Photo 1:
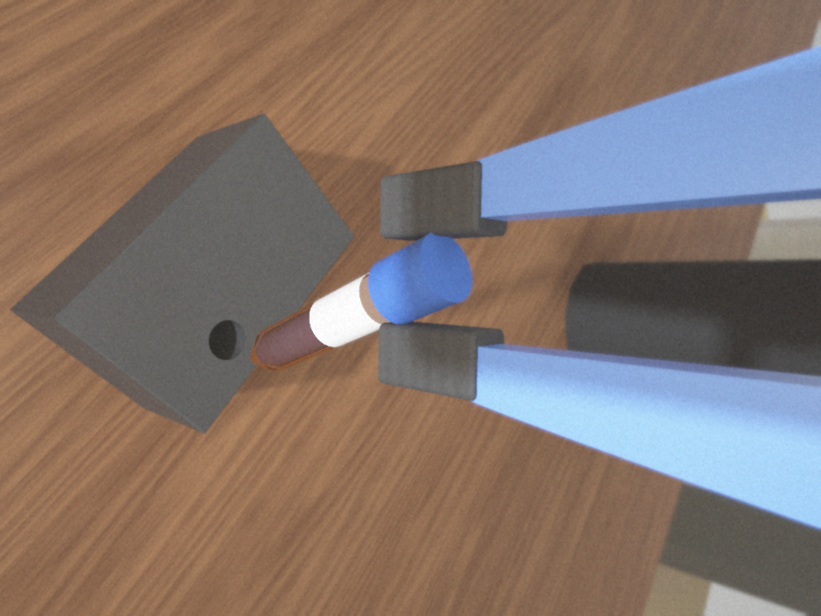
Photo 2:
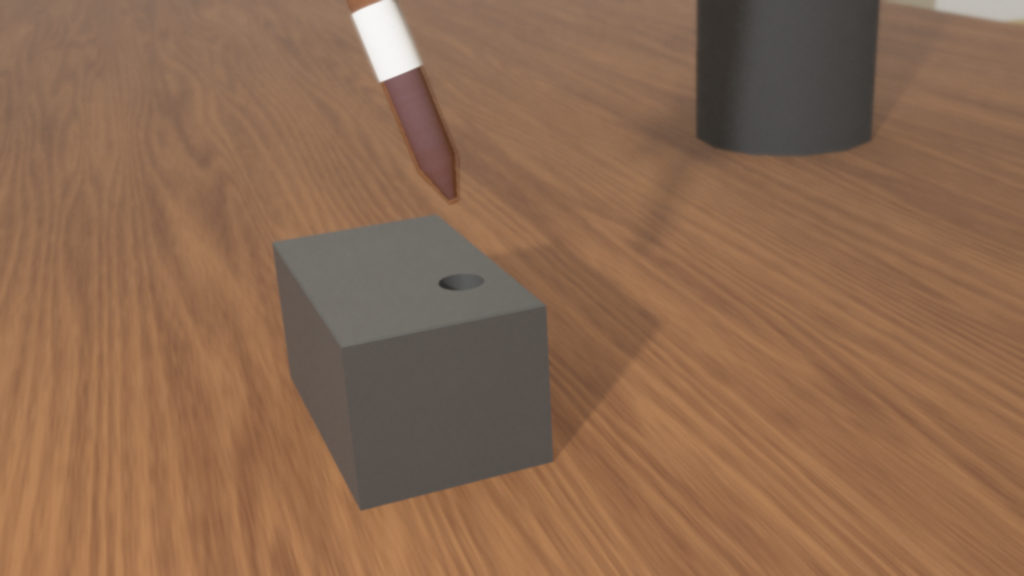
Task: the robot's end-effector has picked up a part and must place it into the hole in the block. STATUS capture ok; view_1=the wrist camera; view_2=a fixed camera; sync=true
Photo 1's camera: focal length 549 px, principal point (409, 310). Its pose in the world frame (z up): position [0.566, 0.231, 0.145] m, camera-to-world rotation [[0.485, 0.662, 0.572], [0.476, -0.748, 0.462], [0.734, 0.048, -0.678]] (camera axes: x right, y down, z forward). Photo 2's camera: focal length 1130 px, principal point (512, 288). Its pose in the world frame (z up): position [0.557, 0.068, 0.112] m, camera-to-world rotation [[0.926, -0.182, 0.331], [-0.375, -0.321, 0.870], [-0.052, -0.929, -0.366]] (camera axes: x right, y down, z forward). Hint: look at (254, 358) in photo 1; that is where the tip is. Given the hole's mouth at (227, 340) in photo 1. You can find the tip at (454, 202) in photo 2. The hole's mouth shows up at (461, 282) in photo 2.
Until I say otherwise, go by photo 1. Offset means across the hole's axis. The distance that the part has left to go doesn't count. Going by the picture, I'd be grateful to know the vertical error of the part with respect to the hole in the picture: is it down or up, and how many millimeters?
Down, 2.7 mm
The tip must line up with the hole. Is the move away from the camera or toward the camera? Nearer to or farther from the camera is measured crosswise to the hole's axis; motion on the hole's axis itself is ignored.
Away
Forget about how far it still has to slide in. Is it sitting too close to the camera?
Yes
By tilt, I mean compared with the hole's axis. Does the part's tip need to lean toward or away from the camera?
It needs to lean toward the camera.
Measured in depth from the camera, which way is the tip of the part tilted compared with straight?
Away from the camera
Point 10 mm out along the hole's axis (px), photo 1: (251, 344)
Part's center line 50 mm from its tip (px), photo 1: (438, 270)
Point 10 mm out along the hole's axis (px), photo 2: (457, 233)
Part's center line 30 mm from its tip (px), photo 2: (391, 48)
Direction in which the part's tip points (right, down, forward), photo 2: [0.36, 0.91, 0.22]
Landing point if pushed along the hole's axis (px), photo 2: (460, 290)
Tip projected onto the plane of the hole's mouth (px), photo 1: (211, 349)
